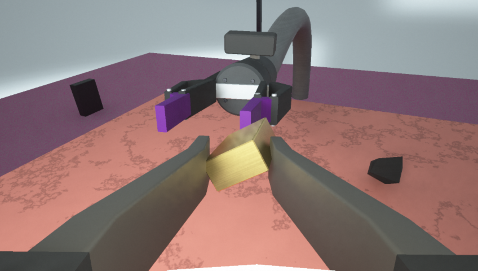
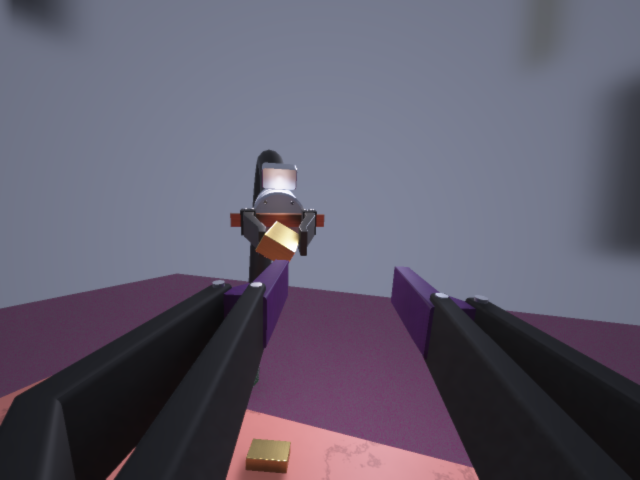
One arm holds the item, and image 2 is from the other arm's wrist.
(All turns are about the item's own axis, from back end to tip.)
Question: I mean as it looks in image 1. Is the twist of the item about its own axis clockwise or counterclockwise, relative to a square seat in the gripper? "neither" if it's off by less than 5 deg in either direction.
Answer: counterclockwise

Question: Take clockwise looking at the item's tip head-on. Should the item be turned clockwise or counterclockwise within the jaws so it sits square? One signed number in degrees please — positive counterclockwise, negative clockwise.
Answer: 29

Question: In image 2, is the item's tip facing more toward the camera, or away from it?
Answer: toward
